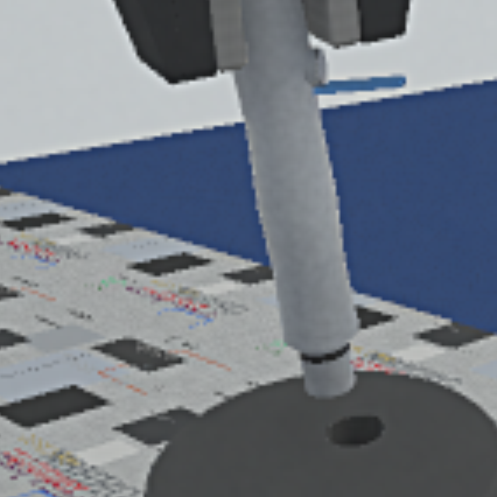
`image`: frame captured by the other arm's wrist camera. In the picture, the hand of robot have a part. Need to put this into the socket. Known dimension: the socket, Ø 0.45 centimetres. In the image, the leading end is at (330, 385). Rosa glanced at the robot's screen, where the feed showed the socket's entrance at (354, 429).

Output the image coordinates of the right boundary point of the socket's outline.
(383, 426)
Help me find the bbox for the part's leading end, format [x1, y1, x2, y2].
[305, 372, 355, 398]
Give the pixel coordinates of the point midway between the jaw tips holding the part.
(271, 47)
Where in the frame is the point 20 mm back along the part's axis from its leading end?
(288, 151)
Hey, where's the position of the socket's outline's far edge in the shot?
(352, 415)
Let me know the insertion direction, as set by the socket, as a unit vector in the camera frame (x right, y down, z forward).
[0.08, 0.93, 0.35]
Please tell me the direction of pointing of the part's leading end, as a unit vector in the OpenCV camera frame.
[0.14, 0.93, 0.33]
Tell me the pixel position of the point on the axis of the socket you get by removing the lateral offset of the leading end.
(350, 391)
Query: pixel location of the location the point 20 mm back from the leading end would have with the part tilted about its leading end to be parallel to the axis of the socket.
(303, 151)
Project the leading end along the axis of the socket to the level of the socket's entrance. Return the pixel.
(335, 423)
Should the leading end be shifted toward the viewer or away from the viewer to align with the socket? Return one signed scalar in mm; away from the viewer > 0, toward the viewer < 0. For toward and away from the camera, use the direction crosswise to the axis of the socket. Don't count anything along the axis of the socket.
-1.4
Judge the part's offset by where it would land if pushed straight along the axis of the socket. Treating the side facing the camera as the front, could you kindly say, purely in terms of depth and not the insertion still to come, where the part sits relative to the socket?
Behind it
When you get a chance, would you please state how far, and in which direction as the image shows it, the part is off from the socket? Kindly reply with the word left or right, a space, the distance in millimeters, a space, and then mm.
left 1.5 mm
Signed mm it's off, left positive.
1.5 mm
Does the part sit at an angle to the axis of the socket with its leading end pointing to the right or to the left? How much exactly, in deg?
3° right
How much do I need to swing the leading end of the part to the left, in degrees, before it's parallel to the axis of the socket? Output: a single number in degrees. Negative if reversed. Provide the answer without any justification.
3
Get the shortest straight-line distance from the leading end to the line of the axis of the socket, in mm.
2.0
